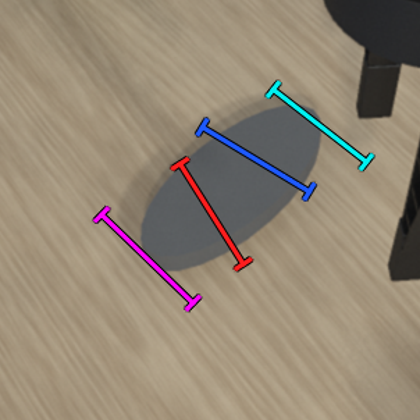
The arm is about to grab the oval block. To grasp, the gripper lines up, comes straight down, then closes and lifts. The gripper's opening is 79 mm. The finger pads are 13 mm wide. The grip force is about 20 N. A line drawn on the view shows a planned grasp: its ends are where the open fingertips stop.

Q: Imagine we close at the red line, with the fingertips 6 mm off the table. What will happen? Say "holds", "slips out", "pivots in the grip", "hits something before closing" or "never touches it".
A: holds
